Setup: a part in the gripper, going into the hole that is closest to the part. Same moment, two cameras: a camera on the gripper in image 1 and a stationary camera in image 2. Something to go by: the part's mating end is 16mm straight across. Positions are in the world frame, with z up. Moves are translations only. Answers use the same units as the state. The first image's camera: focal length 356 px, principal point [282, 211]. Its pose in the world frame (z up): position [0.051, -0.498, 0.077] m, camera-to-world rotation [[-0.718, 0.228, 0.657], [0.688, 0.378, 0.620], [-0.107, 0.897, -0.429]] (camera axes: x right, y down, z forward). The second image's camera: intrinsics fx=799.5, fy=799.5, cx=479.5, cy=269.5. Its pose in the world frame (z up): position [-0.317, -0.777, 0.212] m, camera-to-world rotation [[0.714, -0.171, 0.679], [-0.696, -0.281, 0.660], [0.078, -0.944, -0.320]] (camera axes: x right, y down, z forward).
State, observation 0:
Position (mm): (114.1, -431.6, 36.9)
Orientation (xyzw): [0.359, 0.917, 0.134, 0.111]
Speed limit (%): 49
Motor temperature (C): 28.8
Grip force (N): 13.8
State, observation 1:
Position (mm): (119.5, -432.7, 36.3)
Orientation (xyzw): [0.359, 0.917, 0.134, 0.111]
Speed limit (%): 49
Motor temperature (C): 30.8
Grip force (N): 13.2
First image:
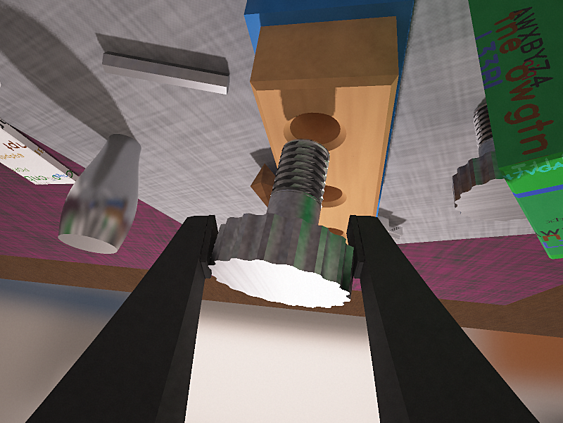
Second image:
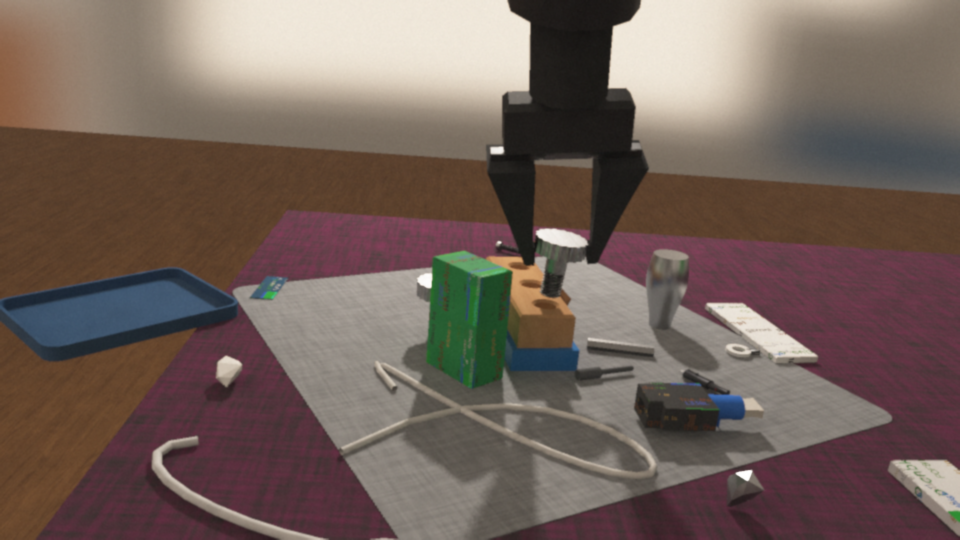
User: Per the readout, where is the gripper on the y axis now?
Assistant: -432.7 mm
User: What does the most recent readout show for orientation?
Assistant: [0.359, 0.917, 0.134, 0.111]
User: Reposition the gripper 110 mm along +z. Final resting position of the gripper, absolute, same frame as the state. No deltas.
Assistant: (119.5, -432.7, 146.3)
